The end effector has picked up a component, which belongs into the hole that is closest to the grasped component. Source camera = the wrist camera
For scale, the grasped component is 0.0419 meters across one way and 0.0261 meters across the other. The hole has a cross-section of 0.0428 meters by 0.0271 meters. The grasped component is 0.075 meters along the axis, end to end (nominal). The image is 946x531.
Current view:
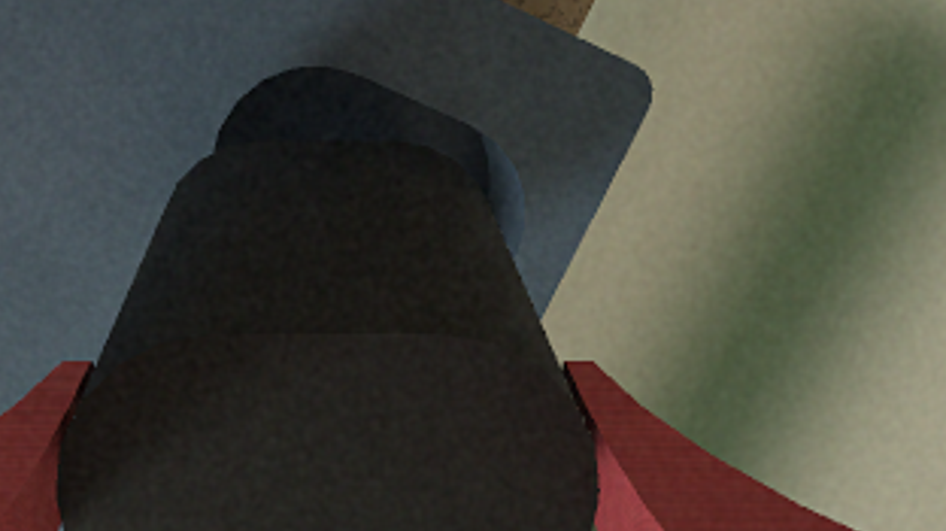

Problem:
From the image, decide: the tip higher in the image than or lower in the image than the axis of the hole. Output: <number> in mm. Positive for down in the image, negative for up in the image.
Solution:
+4
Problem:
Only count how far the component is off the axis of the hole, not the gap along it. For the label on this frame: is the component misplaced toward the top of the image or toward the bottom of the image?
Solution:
Bottom
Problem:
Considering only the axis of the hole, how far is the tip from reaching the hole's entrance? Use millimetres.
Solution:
Hard to tell from nearly end-on: roughly 0 to 17 mm. A side view would settle it.
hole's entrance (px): [370, 196]
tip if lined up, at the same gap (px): [380, 214]
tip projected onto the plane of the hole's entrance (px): [319, 226]
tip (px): [327, 245]
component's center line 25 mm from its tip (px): [327, 304]
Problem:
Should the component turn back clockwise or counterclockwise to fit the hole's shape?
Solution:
clockwise
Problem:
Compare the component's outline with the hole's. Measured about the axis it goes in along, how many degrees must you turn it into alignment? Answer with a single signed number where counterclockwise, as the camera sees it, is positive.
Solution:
-25 degrees
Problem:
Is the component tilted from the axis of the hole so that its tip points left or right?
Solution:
right
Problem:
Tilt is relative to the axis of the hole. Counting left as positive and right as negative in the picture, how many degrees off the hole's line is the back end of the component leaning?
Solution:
6°
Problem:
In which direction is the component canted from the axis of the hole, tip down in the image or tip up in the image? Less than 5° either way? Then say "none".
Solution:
none
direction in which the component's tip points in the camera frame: [0.00, -0.35, 0.94]
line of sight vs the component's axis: 15°
